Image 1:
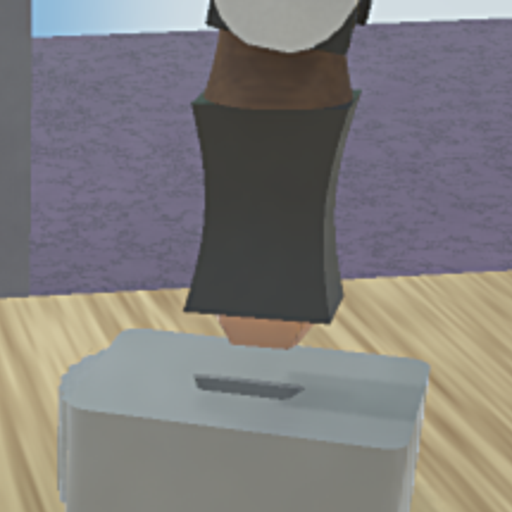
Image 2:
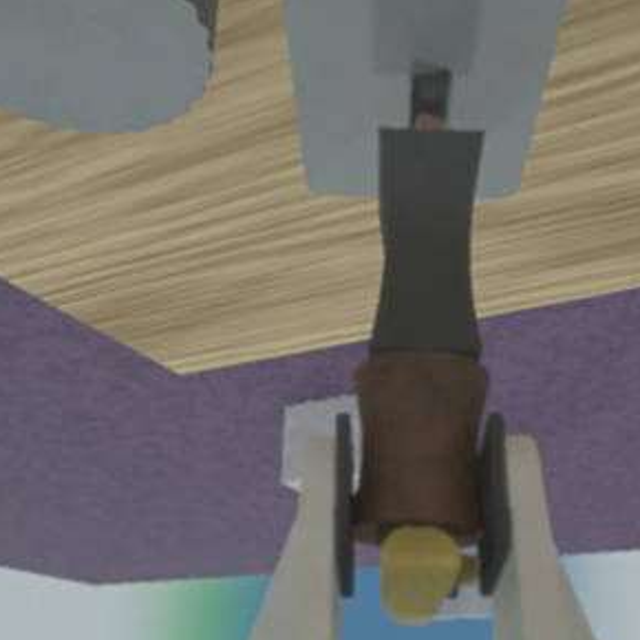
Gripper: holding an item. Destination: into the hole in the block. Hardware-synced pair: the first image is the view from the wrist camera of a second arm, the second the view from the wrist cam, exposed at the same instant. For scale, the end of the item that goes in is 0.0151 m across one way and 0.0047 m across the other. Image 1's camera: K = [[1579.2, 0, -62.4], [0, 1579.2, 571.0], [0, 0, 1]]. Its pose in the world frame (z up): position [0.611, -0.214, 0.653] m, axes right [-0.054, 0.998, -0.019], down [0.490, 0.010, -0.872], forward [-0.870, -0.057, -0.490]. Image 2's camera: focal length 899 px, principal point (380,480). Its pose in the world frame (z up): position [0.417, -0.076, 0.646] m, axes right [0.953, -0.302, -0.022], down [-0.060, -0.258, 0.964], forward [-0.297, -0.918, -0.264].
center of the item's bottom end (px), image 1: (261,343)
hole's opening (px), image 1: (245,386)
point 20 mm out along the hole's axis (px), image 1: (256,258)
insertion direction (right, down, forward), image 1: [0.02, 0.87, 0.49]
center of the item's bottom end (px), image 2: (428,137)
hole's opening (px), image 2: (429,103)
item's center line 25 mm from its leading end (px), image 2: (423,303)
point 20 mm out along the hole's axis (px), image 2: (428,227)
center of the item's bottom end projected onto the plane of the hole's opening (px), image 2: (429,94)
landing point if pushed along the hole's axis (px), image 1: (257,387)

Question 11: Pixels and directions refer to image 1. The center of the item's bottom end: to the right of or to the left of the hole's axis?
right

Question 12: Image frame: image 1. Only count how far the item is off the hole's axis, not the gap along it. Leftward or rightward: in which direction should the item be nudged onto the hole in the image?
Leftward

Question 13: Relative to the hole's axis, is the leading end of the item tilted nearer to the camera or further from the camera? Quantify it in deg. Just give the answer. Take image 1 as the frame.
nearer, 1 deg
